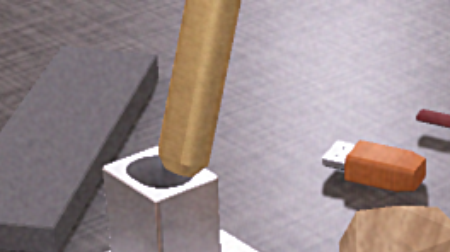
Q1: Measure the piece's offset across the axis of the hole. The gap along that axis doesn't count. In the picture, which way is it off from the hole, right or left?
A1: right
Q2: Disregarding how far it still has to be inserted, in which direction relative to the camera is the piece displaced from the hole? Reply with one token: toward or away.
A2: toward
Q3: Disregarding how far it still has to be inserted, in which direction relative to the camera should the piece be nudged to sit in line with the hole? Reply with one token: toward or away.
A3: away
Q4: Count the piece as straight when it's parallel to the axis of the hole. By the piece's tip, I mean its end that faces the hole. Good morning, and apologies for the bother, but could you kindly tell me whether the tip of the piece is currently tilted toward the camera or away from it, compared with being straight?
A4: Toward
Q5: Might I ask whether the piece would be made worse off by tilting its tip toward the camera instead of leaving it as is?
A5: Yes
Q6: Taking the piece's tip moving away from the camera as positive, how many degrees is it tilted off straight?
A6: -13°
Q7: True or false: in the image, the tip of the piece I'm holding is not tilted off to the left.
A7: False
